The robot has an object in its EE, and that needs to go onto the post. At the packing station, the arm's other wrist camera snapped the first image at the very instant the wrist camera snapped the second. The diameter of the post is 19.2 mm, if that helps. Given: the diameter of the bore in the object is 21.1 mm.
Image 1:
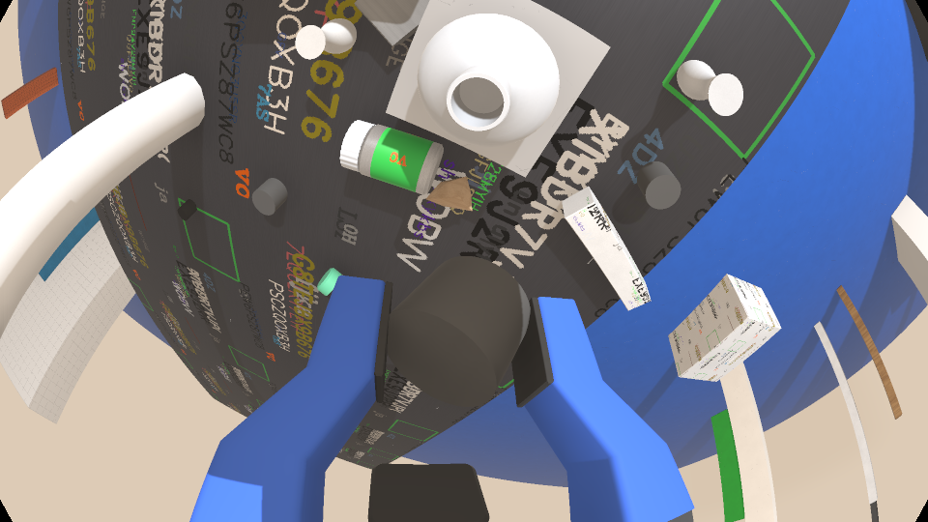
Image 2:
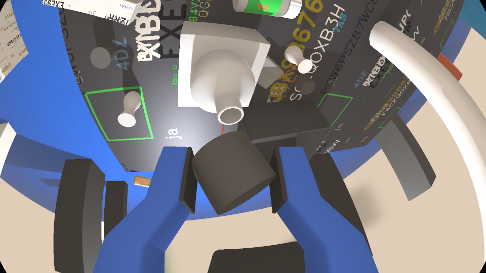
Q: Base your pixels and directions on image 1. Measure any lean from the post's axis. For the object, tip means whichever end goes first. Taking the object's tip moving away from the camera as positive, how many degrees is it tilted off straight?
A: 6.4°
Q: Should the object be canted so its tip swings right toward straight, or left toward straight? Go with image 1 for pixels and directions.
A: Left
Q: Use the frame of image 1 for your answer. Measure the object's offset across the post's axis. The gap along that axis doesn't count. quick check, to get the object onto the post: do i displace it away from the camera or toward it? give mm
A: toward the camera, 31 mm
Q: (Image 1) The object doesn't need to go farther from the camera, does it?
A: No, it doesn't.
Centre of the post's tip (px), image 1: (477, 102)
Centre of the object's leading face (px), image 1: (478, 304)
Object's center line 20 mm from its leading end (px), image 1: (434, 363)
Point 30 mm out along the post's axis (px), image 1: (461, 136)
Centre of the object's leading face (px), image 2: (219, 153)
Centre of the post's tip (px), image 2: (231, 116)
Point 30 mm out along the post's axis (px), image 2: (240, 151)
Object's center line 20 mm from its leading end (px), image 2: (248, 196)
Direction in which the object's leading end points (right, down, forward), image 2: [-0.55, -0.73, 0.40]
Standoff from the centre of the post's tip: 47 mm
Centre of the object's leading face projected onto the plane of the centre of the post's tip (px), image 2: (207, 83)
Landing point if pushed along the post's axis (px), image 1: (494, 197)
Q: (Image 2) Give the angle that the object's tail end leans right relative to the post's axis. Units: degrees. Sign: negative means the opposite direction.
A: 19.0
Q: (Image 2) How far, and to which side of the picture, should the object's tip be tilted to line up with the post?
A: 19.0° to the right
